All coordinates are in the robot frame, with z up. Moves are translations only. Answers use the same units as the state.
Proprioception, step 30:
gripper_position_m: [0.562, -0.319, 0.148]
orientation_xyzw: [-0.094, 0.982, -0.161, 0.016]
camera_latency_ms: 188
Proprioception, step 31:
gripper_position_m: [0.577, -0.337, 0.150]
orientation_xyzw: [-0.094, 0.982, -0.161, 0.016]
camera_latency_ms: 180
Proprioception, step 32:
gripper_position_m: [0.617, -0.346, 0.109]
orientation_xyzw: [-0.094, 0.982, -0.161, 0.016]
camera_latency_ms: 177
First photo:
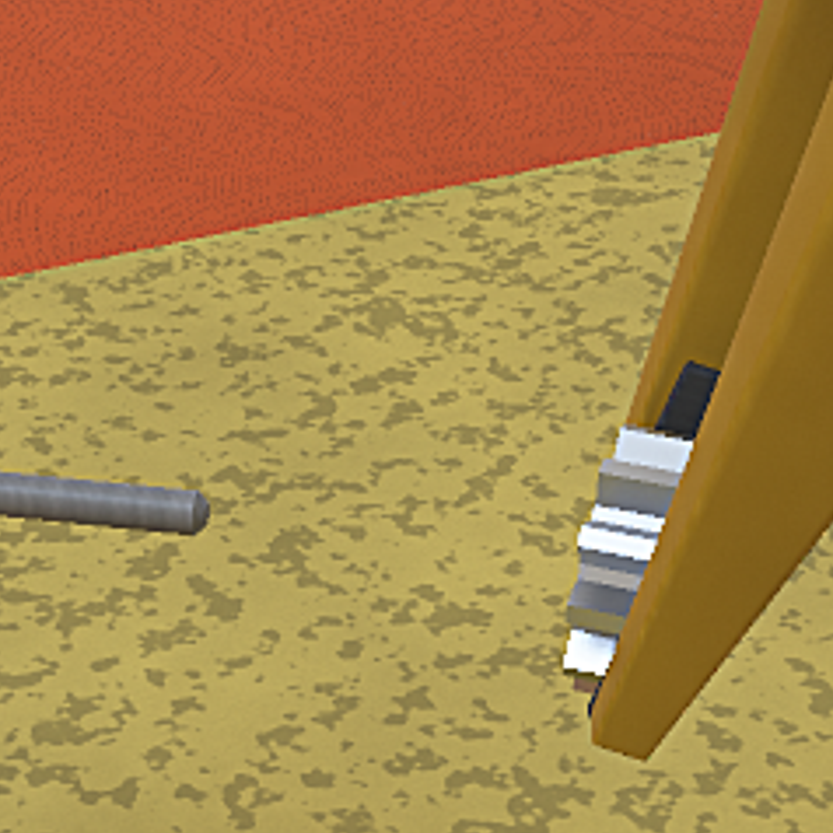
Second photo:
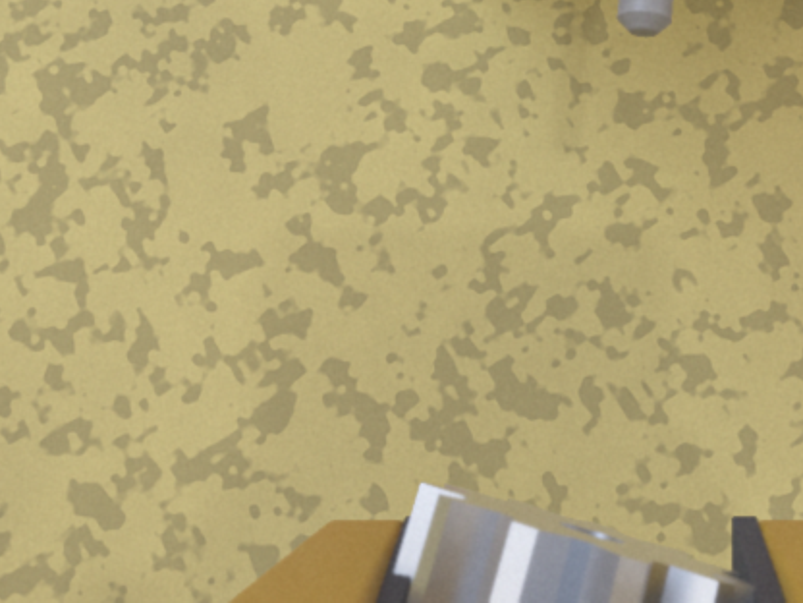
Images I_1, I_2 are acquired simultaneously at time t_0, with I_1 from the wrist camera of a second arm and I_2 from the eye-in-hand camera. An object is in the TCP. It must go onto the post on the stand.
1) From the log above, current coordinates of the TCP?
[0.617, -0.346, 0.109]

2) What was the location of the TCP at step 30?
[0.562, -0.319, 0.148]
